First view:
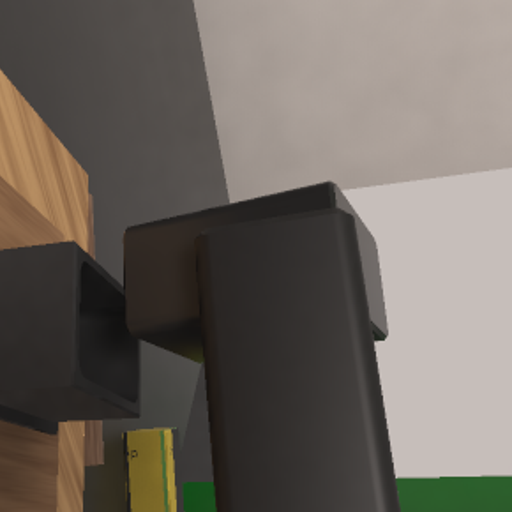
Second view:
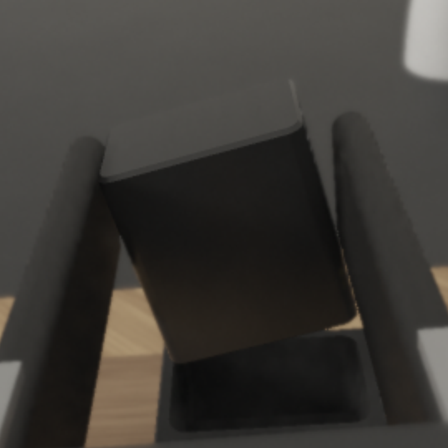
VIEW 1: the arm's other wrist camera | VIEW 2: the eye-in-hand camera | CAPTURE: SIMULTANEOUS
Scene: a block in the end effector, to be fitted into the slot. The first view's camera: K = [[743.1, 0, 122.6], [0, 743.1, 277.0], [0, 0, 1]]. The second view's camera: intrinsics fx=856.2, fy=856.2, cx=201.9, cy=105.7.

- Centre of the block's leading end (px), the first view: (164, 299)
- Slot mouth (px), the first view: (111, 337)
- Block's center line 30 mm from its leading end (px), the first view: (358, 266)
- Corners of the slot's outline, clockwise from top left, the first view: (80, 256), (137, 307), (138, 405), (78, 374)
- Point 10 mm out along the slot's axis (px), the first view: (173, 331)
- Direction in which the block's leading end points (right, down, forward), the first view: [-0.87, 0.17, 0.46]
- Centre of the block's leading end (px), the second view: (261, 308)
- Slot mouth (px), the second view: (267, 381)
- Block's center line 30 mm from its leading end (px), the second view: (199, 129)
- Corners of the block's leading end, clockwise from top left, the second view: (178, 297), (340, 256), (356, 322), (174, 365)
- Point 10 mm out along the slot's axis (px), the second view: (261, 325)
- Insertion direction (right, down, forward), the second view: [0.10, 0.90, 0.42]
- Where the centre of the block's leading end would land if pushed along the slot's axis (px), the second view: (265, 355)
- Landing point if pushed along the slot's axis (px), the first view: (112, 304)

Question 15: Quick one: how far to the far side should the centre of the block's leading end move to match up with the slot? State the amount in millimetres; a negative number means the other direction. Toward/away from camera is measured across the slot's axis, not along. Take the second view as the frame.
-5

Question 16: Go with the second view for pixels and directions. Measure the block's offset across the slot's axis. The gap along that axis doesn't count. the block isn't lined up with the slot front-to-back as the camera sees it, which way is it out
back, away from the camera

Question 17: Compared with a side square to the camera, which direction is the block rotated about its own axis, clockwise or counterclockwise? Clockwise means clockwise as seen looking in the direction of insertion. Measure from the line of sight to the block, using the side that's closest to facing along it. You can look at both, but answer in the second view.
Clockwise

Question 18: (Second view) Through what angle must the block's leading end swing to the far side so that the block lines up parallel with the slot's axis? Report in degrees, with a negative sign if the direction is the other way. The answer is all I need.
0.8

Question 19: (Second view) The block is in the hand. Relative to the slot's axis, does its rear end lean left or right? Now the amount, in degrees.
Left, 11.2 degrees

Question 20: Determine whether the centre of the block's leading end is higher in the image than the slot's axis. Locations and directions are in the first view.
Yes

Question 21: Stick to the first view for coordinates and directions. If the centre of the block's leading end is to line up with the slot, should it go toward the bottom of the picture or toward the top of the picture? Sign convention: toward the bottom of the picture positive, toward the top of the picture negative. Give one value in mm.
5

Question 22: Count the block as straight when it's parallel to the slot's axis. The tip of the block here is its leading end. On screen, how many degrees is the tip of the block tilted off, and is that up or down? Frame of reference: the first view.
3.6°, down

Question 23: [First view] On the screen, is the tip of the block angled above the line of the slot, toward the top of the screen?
No
